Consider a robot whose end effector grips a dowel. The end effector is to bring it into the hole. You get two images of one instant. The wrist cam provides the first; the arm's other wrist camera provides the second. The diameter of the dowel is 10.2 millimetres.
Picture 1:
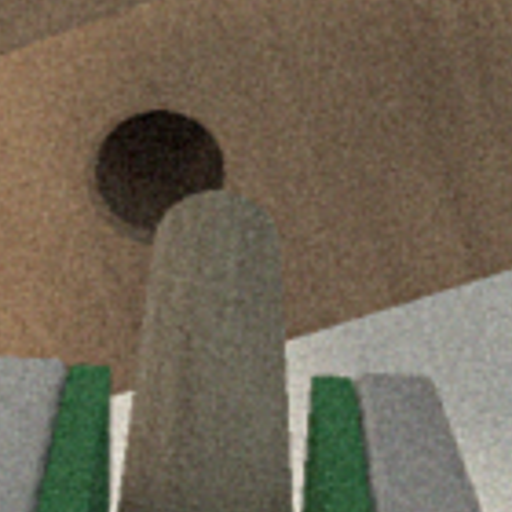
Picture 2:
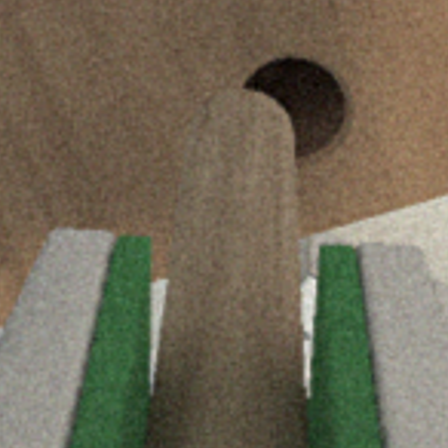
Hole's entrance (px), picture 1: x=160, y=175
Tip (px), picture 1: x=217, y=250
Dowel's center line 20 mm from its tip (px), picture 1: x=212, y=363
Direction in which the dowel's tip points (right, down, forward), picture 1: [0.02, -0.45, 0.89]
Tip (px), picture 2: x=240, y=139
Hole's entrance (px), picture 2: x=291, y=111
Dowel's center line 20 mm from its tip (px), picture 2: x=236, y=234
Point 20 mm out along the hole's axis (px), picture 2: x=290, y=192
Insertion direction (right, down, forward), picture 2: [0.04, -0.45, 0.89]
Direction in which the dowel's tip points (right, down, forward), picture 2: [0.02, -0.45, 0.89]
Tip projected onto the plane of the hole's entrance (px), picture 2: x=245, y=94
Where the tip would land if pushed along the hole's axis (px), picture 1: x=216, y=195
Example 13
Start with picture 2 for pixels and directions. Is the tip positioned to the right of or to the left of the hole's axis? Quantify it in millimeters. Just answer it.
4.9 mm left
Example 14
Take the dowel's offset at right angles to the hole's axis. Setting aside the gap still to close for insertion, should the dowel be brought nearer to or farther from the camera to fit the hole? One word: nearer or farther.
farther
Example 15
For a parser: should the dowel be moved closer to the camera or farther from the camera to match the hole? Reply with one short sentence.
It should be moved farther from the camera.
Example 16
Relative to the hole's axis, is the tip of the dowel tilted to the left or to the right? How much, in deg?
1° left
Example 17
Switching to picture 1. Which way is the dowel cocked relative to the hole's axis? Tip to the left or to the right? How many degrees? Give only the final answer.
1° right
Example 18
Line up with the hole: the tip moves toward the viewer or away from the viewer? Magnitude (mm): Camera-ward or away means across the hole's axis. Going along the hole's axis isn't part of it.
1.7 mm toward
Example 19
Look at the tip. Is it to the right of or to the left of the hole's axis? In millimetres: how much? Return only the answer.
4.9 mm right
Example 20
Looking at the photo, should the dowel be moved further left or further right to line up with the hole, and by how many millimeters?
Further left, 4.9 mm
